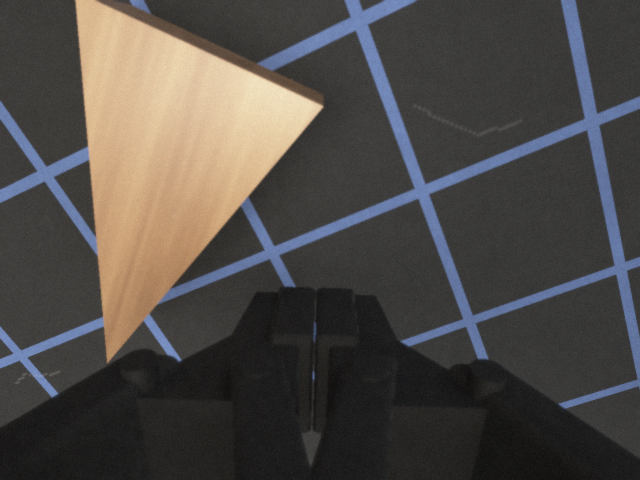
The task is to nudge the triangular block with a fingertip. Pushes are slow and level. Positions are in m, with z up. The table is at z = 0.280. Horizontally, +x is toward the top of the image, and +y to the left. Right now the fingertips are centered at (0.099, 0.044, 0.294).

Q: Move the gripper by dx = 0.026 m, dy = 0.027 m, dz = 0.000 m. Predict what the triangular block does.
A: It slides, and turns clockwise by about 50° (seen from above).

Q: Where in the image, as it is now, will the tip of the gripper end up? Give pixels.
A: (149, 201)

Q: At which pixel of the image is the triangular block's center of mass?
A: (183, 163)

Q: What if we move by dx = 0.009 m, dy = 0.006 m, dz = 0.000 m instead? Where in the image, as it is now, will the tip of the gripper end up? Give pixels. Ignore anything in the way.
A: (280, 288)
